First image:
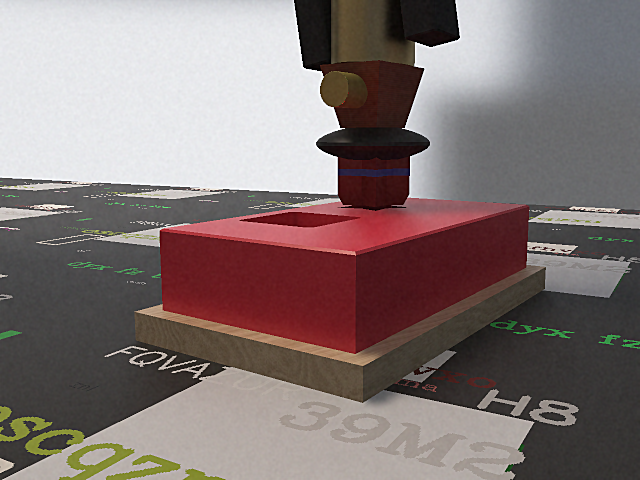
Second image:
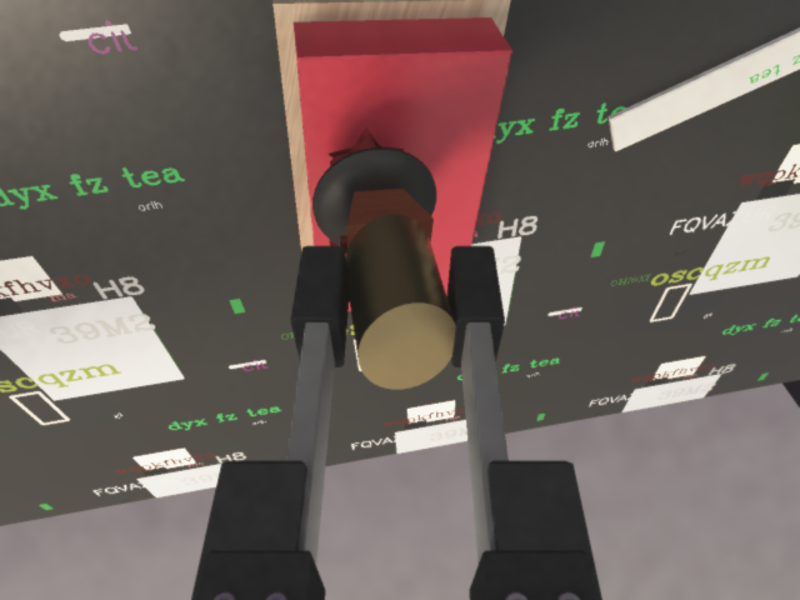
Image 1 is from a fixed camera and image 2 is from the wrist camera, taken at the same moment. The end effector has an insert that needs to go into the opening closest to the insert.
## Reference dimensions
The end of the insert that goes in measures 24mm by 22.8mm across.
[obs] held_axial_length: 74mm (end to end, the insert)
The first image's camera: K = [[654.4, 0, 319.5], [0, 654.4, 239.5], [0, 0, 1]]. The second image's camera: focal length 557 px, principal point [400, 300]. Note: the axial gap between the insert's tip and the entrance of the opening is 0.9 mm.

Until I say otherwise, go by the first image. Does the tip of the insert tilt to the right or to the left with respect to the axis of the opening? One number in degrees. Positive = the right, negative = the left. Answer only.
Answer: 0
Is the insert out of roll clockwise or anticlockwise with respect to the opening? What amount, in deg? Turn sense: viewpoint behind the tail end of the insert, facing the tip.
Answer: 0°
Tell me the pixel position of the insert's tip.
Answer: [372, 203]
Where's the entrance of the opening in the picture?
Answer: [372, 206]
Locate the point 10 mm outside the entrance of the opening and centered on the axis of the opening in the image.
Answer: [372, 176]
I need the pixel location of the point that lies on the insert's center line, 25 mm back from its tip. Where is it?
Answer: [373, 129]
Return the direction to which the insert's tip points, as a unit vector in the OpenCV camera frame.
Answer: [0.00, 0.99, 0.16]
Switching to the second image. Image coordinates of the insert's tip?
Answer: [366, 163]
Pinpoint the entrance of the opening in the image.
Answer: [366, 161]
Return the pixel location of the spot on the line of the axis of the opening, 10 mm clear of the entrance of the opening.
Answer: [370, 181]
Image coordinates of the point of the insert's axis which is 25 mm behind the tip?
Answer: [377, 214]
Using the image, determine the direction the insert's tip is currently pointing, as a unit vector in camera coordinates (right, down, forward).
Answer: [-0.17, -0.76, 0.63]
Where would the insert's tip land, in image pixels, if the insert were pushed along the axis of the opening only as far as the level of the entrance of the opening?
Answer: [366, 161]
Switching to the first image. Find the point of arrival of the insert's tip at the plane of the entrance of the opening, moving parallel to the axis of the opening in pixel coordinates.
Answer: [372, 206]
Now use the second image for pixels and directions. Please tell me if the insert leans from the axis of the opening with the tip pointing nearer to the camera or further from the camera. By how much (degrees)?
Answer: 0°
